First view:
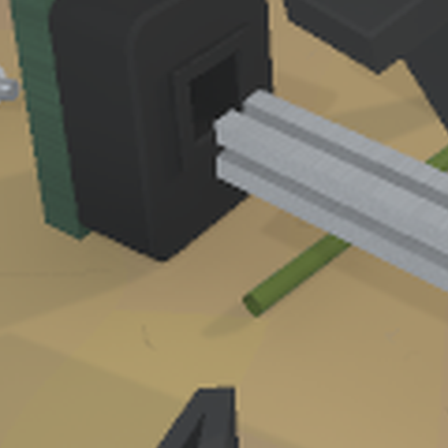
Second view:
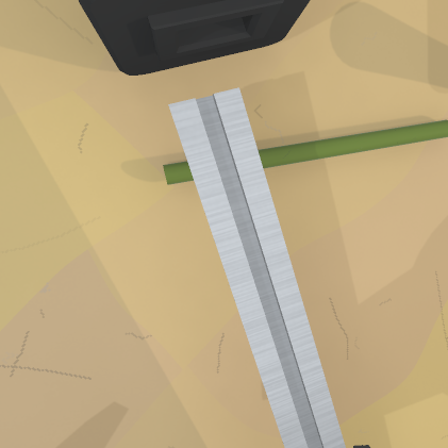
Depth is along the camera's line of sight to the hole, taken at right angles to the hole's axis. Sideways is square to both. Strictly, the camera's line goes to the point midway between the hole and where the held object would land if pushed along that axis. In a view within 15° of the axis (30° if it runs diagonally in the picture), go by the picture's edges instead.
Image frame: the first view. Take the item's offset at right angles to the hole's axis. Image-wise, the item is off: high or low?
Low
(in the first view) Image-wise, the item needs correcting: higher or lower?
Higher
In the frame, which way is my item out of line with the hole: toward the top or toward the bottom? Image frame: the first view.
bottom
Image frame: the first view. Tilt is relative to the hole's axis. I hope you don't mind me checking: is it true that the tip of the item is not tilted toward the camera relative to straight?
No
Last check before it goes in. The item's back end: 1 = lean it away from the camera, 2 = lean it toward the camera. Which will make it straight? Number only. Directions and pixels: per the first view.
2
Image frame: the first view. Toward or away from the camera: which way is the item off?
Toward the camera
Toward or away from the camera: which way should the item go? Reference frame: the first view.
Away from the camera
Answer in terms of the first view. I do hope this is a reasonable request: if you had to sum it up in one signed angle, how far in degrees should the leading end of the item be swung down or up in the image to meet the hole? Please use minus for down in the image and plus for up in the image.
-4°
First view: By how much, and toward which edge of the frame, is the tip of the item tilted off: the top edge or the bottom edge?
4° toward the top edge
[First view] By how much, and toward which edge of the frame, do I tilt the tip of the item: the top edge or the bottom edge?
4° toward the bottom edge
